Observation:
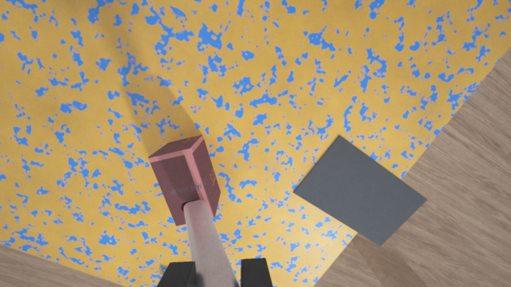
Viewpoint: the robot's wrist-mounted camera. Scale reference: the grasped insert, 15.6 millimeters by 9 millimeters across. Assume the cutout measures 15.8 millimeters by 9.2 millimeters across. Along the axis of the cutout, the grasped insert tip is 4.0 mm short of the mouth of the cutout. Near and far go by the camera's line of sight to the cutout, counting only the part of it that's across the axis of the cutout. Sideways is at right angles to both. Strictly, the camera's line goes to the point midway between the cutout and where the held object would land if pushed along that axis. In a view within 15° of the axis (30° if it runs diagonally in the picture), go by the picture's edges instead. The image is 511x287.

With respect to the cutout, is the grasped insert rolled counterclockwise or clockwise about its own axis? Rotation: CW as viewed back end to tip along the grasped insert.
clockwise
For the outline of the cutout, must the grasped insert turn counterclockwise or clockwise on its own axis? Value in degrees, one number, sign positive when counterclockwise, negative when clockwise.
13
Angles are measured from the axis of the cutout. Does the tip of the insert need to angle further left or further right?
Further right
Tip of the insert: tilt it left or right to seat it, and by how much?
Right by 17°
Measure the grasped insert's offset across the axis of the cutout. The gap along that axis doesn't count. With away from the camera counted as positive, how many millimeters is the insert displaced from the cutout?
-4 mm
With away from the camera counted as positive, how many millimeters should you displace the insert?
4 mm
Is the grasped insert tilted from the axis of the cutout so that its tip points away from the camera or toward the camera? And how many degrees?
away, 14 degrees
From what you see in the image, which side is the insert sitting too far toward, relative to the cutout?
The right
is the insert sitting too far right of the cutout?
yes
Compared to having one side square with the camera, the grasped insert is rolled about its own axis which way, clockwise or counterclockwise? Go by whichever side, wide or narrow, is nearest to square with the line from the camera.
clockwise
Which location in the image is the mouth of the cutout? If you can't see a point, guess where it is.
[191, 206]
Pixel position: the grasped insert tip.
[195, 206]
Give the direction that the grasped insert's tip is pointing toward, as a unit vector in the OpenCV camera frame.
[-0.41, -0.17, 0.90]
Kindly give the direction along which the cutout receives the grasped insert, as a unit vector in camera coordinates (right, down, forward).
[-0.05, -0.27, 0.96]
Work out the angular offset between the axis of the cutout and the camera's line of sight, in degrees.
36 degrees
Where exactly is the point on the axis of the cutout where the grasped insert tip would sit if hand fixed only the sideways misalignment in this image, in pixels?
[189, 209]
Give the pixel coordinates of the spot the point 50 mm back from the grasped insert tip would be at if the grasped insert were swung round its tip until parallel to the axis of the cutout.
[168, 269]
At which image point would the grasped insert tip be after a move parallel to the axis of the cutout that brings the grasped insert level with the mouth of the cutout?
[196, 203]
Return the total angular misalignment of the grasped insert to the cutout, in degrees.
22 degrees
